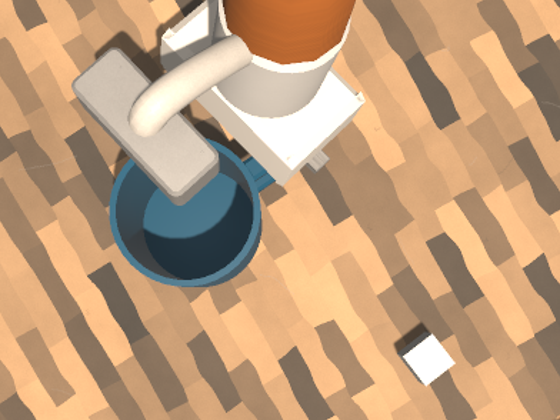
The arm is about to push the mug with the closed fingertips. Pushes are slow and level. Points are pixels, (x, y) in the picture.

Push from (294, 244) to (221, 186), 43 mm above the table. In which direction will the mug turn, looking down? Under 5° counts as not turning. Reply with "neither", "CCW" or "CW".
CCW
